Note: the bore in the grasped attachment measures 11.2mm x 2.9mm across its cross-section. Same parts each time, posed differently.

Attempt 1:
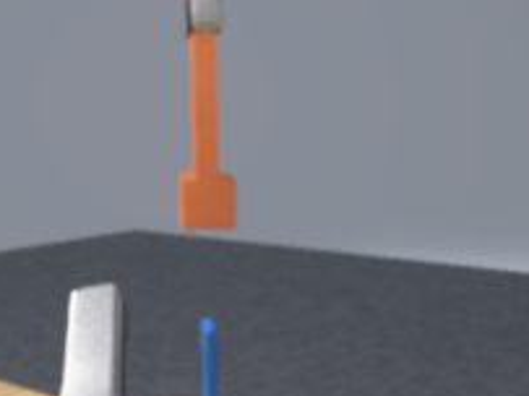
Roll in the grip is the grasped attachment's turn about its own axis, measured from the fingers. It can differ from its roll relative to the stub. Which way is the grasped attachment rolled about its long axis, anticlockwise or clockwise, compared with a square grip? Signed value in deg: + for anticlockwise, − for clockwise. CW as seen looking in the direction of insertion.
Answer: 0

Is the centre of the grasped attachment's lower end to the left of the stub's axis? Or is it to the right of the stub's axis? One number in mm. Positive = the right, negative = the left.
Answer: 0.0
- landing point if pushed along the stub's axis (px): (209, 323)

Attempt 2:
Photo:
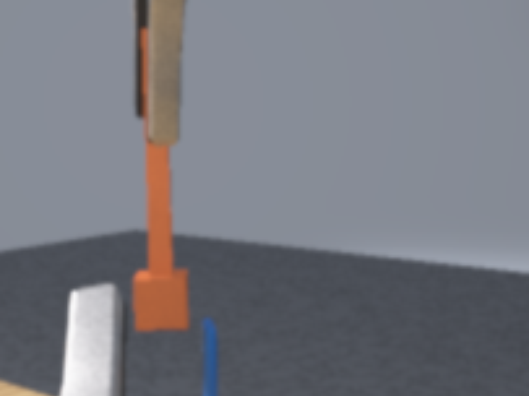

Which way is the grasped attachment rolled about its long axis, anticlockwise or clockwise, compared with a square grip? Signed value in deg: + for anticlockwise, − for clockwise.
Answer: -10

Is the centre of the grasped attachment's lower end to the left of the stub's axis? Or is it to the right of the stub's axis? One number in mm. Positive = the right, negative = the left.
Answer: -10.4
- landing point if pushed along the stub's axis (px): (163, 327)

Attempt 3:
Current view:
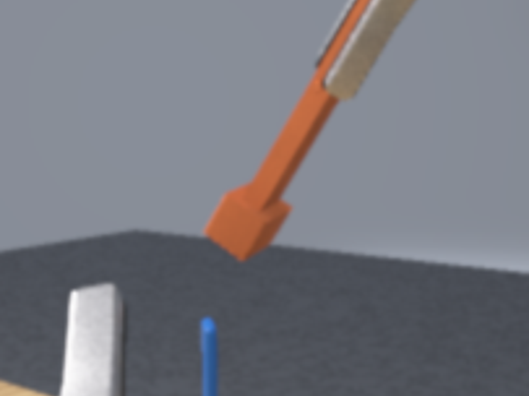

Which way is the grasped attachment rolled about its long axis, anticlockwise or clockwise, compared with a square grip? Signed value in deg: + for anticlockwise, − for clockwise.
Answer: -24

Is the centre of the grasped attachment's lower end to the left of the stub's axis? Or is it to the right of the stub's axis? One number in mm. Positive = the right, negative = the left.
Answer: 7.0
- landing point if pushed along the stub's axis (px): (239, 316)

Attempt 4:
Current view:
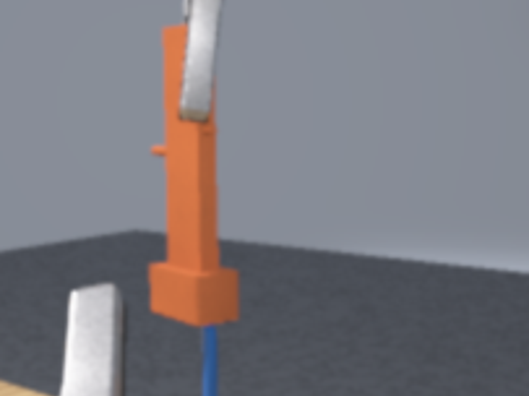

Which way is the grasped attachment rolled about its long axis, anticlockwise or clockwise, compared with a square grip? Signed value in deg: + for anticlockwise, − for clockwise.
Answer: 30

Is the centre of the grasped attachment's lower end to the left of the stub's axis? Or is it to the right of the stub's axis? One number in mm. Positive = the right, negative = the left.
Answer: -3.4
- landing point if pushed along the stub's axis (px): (194, 323)

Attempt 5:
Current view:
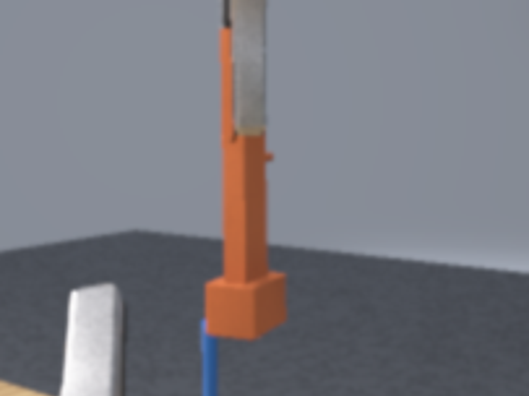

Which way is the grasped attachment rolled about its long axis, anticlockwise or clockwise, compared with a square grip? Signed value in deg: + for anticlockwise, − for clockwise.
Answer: -30

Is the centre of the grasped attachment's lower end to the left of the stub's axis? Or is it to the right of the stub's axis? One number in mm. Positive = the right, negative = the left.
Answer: 8.5
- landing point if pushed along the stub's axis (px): (247, 328)

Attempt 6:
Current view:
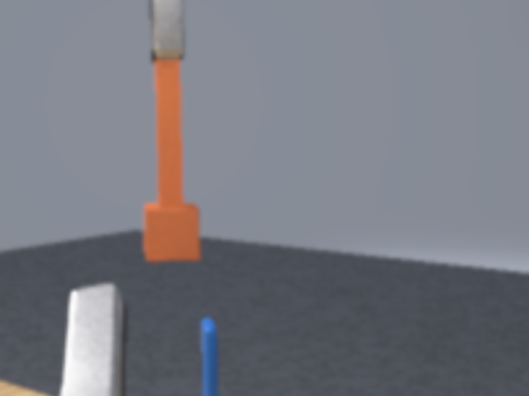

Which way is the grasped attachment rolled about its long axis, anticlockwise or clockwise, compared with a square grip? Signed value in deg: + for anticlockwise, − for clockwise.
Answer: 0

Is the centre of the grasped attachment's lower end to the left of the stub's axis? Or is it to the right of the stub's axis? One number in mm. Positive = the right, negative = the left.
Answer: -8.1
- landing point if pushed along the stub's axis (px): (173, 331)

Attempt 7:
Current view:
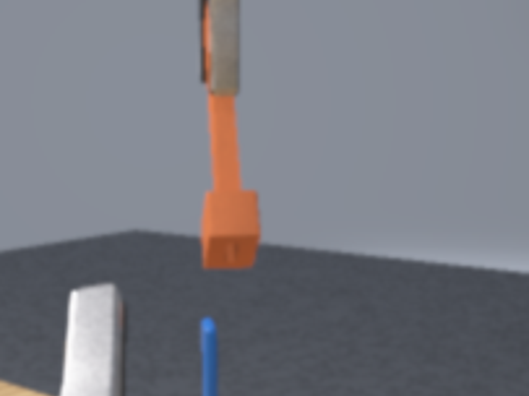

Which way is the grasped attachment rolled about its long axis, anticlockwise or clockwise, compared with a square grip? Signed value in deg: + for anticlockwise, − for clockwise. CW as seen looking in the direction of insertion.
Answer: 0

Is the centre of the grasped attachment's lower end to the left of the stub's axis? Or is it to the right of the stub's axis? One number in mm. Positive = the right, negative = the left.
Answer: 5.4
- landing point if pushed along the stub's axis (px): (232, 324)
